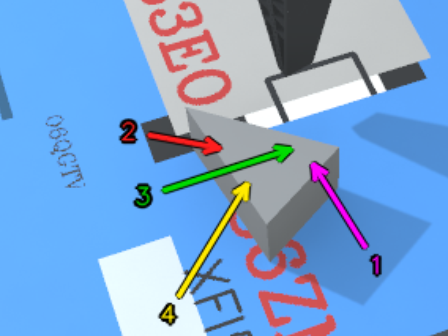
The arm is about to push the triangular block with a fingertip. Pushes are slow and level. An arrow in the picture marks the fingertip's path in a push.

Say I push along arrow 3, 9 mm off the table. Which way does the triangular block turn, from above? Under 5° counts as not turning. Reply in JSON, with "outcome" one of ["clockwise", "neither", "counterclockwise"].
{"outcome": "clockwise"}
